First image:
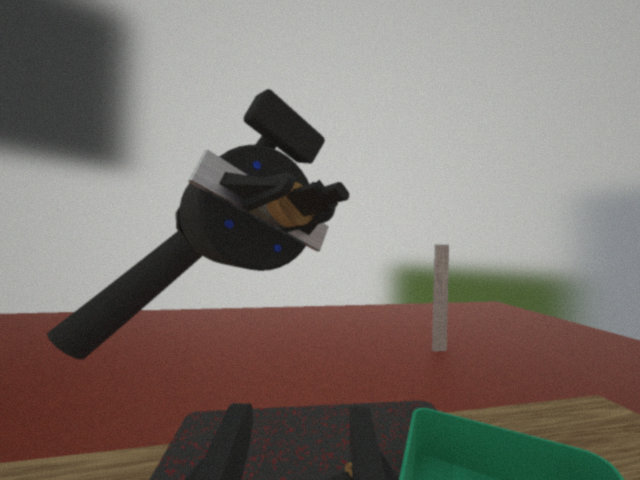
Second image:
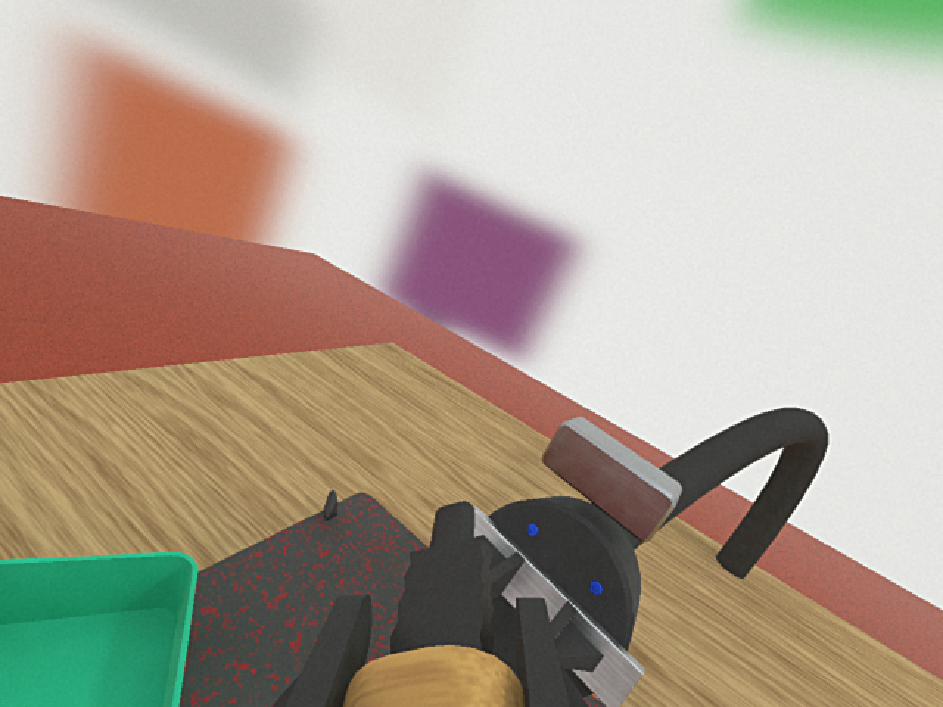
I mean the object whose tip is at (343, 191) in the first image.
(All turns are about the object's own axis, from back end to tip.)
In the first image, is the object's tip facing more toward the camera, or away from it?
Toward
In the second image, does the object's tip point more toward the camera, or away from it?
Away
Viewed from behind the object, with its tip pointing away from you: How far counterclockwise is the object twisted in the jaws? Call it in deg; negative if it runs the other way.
19
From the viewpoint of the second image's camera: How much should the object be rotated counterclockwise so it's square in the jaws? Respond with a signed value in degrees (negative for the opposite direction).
-19
